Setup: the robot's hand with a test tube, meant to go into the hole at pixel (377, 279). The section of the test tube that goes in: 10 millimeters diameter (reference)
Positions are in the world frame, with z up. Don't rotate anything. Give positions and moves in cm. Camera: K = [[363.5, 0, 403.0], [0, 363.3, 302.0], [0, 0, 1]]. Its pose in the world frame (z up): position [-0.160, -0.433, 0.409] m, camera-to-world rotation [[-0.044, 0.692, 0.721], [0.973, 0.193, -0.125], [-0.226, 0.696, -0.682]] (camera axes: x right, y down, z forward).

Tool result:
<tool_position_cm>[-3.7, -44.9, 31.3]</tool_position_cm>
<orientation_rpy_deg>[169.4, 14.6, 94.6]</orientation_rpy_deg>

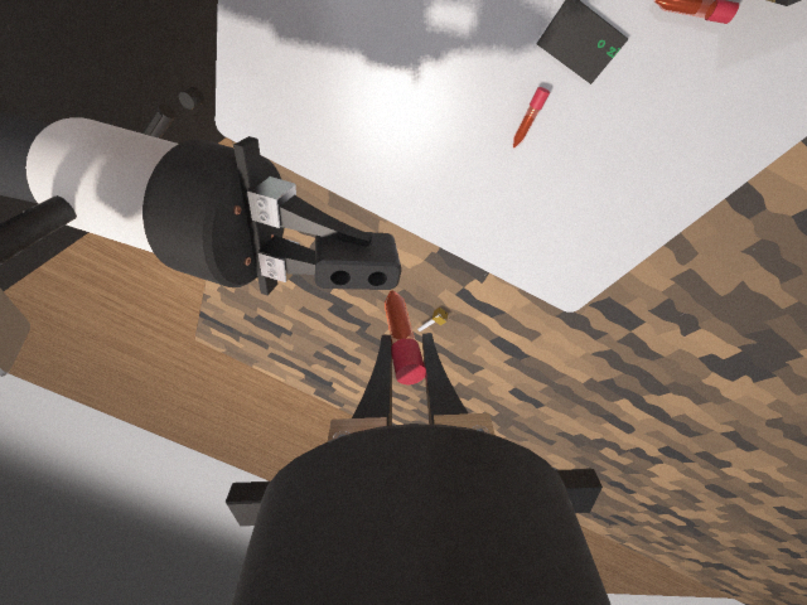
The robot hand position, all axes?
[-3.7, -44.9, 31.3]
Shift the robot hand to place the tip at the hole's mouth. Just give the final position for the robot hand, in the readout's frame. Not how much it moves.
[-3.1, -46.0, 29.9]
